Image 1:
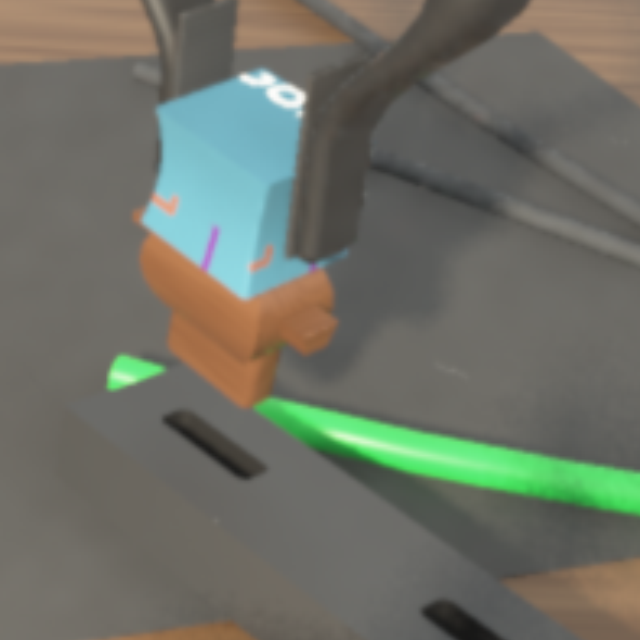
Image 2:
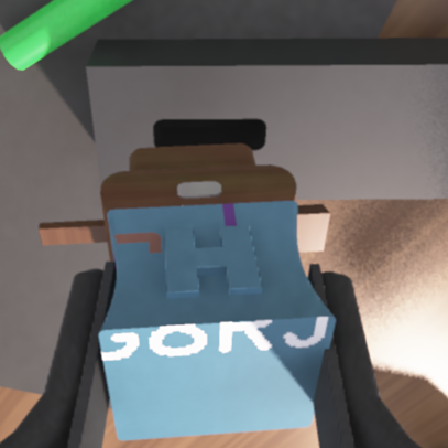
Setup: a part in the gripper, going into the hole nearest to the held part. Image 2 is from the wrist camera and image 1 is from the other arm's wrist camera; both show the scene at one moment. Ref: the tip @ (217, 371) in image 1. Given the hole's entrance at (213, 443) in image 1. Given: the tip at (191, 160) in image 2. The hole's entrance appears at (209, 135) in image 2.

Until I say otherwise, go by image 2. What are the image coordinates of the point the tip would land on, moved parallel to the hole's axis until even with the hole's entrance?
(191, 129)
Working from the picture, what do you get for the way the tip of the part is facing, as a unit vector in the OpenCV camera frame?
[-0.08, -0.65, 0.75]
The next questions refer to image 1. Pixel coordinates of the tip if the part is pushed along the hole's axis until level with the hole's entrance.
(205, 431)
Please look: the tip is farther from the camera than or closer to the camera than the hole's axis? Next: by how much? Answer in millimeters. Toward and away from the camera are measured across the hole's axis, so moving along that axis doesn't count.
farther, 3.1 mm
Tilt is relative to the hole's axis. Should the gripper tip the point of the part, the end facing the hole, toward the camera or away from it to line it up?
Toward the camera
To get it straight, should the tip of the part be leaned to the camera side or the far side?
Lean it 6° to the camera side.
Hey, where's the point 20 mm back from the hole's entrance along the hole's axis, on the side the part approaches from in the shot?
(235, 334)
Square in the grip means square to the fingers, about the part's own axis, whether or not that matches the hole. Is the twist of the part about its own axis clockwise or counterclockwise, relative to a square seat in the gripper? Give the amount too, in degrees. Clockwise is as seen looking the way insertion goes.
0 degrees
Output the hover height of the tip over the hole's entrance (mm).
11.2 mm
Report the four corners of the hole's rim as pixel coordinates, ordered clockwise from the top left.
(157, 418), (186, 407), (272, 469), (242, 482)
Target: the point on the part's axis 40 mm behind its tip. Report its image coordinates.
(261, 143)
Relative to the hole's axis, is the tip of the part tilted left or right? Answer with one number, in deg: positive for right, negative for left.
0
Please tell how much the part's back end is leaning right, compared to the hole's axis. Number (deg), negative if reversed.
0
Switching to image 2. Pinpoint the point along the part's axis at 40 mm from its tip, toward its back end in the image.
(214, 361)
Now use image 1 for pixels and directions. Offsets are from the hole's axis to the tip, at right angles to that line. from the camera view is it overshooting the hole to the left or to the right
to the left
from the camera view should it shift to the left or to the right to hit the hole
to the right
